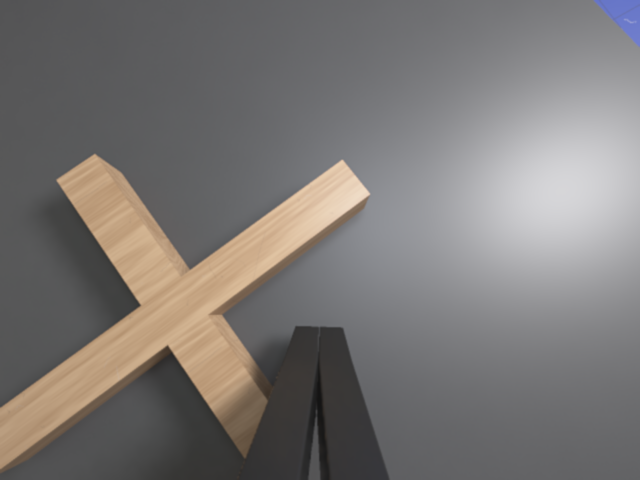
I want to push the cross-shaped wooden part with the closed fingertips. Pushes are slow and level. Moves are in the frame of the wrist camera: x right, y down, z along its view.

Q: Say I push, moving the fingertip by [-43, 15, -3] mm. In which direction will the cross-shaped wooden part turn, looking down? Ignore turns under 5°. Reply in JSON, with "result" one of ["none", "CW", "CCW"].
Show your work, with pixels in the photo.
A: The push goes from [318, 353] to [196, 397].
In the photo, it goes mostly left.
The center of mass is at [184, 310].
The push's line passes below the center of mass.
Pushing left, below the center of mass, turns it clockwise.
Answer: {"result": "CW"}
